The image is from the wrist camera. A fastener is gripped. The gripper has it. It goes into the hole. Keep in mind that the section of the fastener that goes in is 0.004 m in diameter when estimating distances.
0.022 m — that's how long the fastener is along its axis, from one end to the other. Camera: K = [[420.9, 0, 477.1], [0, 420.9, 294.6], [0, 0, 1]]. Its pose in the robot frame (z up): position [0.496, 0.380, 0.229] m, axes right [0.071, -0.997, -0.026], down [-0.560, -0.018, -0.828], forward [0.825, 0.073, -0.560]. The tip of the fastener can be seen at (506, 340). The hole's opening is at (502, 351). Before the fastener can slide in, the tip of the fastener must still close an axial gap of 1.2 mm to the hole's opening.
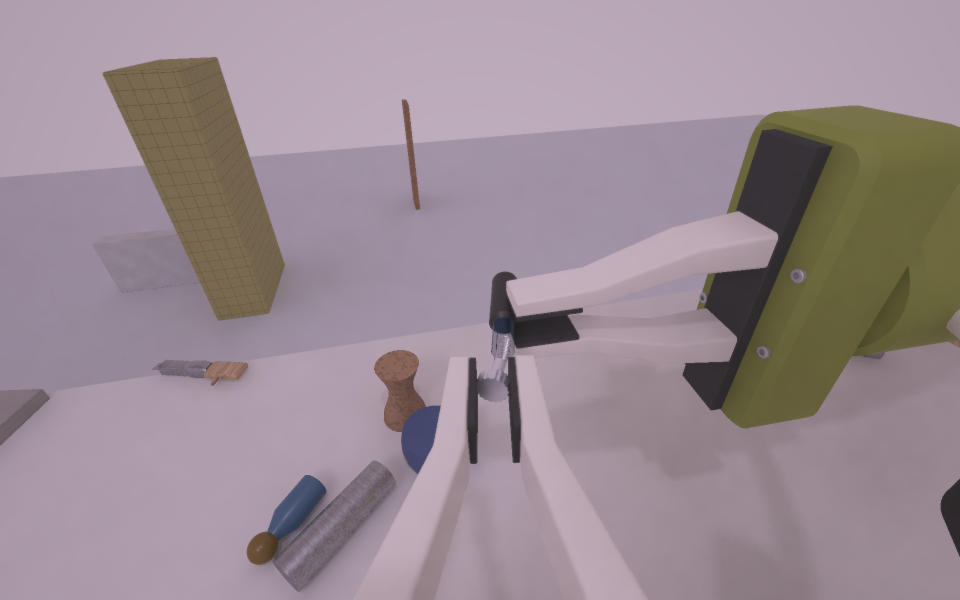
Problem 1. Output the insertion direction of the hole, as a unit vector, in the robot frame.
[1.00, 0.00, 0.00]
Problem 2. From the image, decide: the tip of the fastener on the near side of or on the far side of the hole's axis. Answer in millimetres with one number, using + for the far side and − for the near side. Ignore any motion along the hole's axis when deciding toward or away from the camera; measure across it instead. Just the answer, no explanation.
-6.1
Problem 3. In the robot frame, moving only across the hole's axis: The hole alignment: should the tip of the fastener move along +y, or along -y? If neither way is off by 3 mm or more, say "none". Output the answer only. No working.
none
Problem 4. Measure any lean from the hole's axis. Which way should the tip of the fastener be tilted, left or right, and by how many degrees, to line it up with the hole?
Left, 9 degrees
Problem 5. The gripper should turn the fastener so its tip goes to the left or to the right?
So the tip goes to the left.
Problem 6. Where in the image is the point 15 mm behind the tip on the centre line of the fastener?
(497, 372)
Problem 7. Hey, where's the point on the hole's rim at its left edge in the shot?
(495, 351)
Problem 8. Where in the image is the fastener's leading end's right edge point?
(512, 341)
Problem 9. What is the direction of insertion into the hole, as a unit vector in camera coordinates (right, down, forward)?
[0.07, -0.56, 0.82]
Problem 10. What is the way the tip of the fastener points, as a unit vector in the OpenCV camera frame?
[0.23, -0.54, 0.81]
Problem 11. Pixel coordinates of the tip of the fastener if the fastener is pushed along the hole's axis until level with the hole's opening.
(506, 337)
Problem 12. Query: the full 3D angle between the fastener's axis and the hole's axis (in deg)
10
